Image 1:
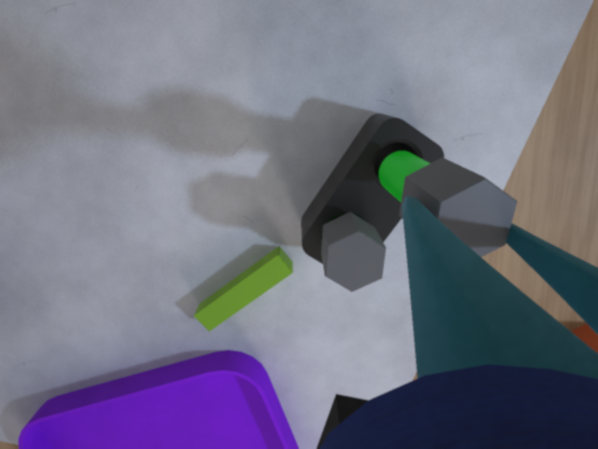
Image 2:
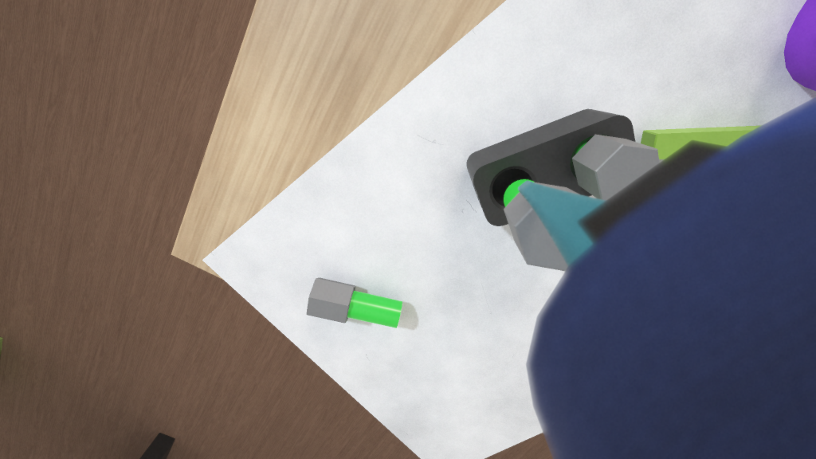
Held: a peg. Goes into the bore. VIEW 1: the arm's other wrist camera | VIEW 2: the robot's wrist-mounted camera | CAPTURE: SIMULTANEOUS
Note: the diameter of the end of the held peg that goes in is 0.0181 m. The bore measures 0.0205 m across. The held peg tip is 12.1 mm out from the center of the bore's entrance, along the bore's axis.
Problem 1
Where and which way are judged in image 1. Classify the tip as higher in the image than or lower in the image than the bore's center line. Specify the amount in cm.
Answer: 0.1 cm lower

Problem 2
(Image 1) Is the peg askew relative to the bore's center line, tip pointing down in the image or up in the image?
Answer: up

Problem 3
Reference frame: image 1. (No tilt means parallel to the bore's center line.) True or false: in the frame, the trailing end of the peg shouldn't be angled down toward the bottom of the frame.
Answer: True

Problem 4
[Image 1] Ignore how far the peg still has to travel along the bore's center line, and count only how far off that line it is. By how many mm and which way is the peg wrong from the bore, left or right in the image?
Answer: 2 mm left
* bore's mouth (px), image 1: x=397, y=165
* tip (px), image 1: x=399, y=172
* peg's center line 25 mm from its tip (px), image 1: x=424, y=189
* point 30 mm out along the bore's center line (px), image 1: x=416, y=179
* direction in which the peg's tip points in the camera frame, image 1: [-0.13, -0.38, 0.92]
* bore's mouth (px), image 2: x=513, y=189
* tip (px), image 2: x=523, y=198
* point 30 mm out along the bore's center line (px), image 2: x=528, y=210
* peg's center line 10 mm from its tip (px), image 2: x=527, y=202
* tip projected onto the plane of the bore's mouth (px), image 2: x=517, y=190
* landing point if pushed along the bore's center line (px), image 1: x=392, y=166

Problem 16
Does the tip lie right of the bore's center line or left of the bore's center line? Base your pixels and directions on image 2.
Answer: right

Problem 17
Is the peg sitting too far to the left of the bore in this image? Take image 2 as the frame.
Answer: No

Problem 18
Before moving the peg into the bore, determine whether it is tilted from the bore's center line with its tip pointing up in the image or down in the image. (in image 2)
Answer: down

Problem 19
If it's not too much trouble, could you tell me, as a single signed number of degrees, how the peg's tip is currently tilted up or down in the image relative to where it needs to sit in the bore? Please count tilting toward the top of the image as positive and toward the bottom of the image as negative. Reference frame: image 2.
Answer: -7°

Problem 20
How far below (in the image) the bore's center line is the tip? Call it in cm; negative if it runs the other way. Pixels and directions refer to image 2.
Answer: 0.1
